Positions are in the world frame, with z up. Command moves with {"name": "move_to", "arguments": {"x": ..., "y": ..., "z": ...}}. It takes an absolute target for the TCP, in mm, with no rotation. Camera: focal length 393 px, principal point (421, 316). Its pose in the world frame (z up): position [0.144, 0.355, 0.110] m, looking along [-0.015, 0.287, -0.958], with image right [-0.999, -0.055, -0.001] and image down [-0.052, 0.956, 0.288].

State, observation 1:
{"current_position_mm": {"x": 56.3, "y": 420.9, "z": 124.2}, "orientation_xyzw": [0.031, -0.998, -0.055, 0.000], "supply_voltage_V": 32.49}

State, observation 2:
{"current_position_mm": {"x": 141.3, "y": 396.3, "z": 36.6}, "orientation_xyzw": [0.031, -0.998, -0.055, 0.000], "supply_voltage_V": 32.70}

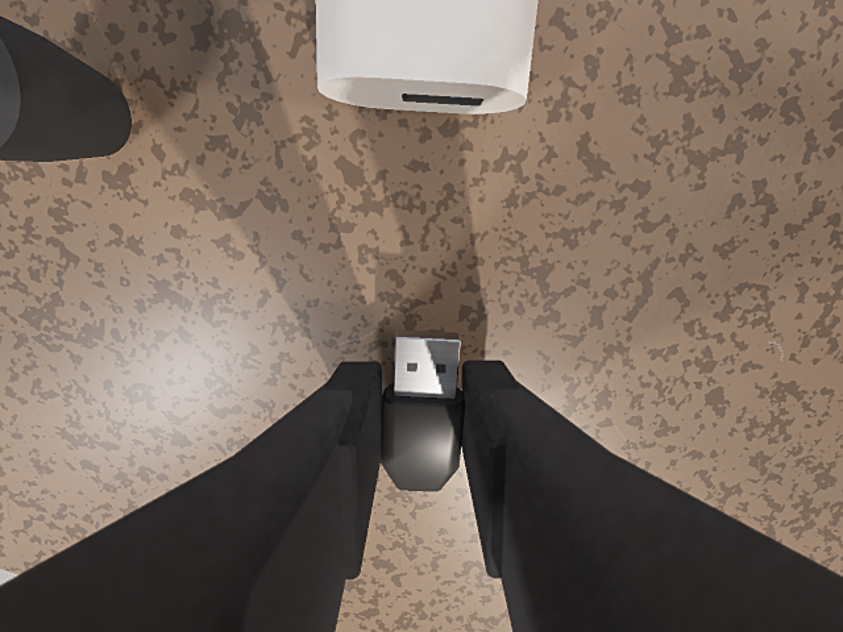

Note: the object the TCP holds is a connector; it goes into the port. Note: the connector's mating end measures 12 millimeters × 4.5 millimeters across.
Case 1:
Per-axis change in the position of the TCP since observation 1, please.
{"x": 85.0, "y": -24.6, "z": -87.6}
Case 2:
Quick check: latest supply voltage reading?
32.70 V
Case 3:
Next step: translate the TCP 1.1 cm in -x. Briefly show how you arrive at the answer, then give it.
Now at {"x": 141.3, "y": 396.3, "z": 36.6}
Move by {"x": -11.0, "y": 0.0, "z": 0.0}
x: 141.3 - 11.0 = 130.3
y: 396.3 + 0.0 = 396.3
z: 36.6 + 0.0 = 36.6
=> {"name": "move_to", "arguments": {"x": 130.3, "y": 396.3, "z": 36.6}}
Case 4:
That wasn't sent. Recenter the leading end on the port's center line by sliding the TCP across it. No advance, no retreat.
{"name": "move_to", "arguments": {"x": 141.4, "y": 396.3, "z": 36.3}}
